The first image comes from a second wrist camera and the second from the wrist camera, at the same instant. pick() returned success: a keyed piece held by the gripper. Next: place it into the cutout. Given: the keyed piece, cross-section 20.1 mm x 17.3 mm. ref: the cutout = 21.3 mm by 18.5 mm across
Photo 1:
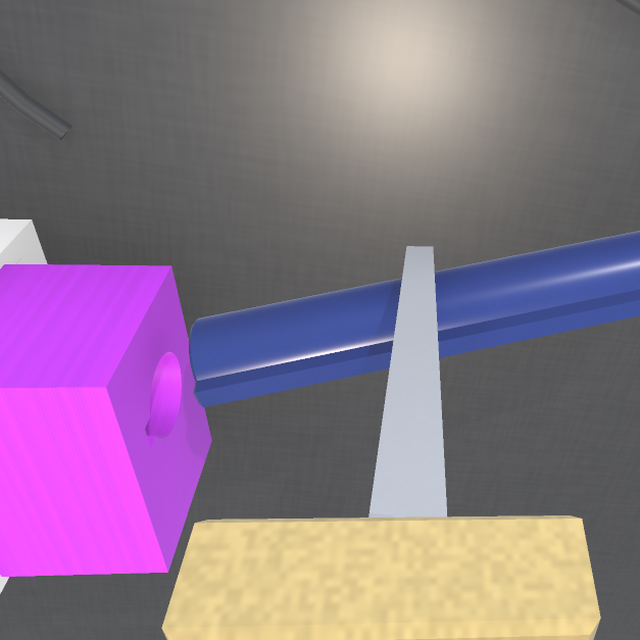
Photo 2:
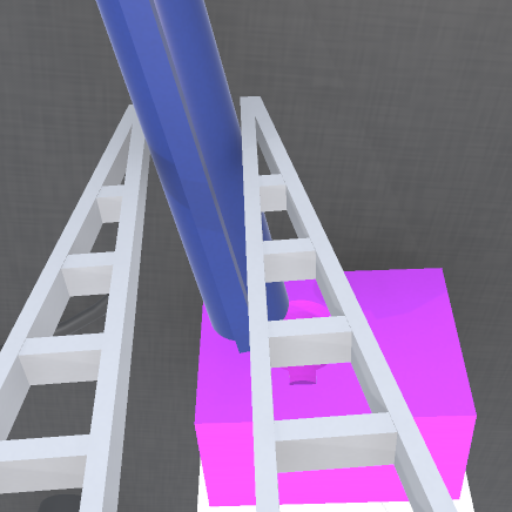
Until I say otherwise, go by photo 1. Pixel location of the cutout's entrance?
[166, 394]
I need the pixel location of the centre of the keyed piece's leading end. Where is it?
[203, 359]
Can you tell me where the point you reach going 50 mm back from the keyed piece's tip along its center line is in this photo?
[438, 311]
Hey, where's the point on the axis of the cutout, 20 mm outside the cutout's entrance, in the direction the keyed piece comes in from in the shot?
[261, 394]
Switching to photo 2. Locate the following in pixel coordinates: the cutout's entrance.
[300, 334]
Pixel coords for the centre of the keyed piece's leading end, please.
[250, 310]
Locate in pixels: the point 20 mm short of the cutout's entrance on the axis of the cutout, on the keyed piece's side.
[298, 275]
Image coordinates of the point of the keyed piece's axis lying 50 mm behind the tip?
[188, 119]
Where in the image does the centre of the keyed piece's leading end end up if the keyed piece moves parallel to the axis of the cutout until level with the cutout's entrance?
[252, 337]
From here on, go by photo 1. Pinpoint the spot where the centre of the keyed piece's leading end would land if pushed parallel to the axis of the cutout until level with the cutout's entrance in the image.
[156, 359]
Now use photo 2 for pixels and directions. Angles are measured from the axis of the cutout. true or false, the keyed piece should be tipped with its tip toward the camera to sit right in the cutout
false
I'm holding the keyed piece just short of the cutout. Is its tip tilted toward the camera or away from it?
Toward the camera.
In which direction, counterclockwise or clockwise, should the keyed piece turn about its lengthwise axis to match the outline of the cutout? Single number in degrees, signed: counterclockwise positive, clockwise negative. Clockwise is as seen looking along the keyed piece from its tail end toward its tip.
-3
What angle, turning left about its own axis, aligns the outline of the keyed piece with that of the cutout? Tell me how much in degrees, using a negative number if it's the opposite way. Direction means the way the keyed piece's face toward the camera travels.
3
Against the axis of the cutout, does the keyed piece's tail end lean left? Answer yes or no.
yes
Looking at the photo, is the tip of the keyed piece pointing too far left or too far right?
It's pointing too far right.
